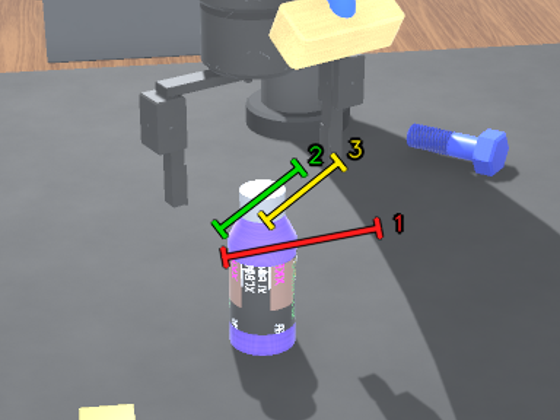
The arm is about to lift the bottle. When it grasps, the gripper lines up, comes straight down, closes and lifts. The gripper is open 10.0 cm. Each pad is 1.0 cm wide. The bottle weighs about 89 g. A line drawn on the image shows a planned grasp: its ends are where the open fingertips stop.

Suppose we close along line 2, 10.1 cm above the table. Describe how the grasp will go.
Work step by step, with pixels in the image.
Open fingertips: (219, 229) and (299, 167)
Way in: clear.
The fingers overlap it by 0.5 cm from their tips.
Width at the pads: 2.7 cm
Once gripped, the pads press on it head-on.
Weight: about 89 g
Center of mass: (262, 274), 0.1 cm horizontally from the middle of where it's gripped
The pads can hold that.
Answer: It's held firmly, and lifts cleanly.
